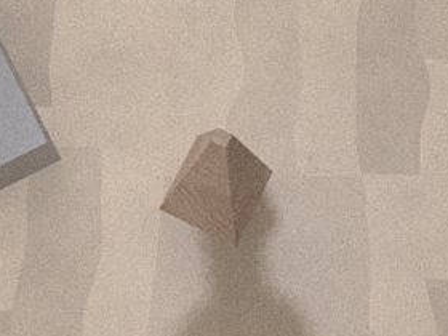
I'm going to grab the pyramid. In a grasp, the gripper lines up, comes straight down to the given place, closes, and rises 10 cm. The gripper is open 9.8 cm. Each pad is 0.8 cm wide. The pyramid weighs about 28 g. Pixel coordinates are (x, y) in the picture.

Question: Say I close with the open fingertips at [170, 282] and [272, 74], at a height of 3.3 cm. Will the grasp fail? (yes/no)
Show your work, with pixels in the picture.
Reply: Way in: clear.
The fingers overlap it by 4.2 cm from their tips.
Width at the pads: 2.4 cm
Once gripped, the pads press on it about 15° from head-on.
Weight: about 28 g
Center of mass: [217, 178], 0.3 cm horizontally from the middle of where it's gripped
The pads can hold that.
Answer: no
